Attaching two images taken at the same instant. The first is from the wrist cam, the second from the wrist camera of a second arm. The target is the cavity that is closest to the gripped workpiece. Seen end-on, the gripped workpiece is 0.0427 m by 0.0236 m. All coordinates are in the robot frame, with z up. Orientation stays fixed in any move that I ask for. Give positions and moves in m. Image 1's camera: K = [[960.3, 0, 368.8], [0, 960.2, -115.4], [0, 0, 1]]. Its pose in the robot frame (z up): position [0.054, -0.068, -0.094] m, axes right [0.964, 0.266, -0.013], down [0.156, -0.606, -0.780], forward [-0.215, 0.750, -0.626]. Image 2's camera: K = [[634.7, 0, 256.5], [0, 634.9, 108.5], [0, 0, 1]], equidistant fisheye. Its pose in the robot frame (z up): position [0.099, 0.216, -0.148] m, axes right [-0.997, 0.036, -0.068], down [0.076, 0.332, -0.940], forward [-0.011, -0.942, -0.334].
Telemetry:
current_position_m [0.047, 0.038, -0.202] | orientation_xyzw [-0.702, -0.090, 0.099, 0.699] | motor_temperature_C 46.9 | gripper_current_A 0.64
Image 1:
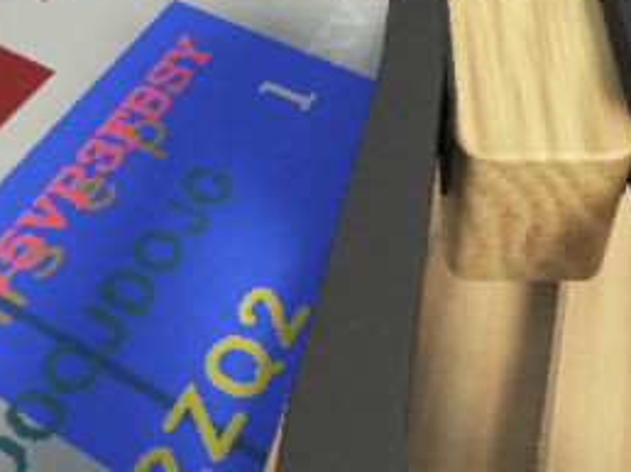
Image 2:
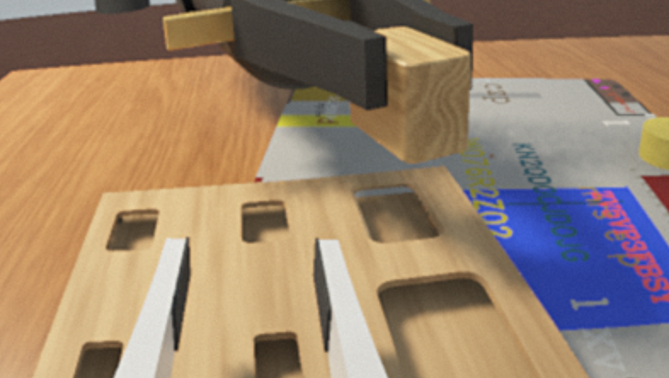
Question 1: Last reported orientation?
[-0.702, -0.090, 0.099, 0.699]
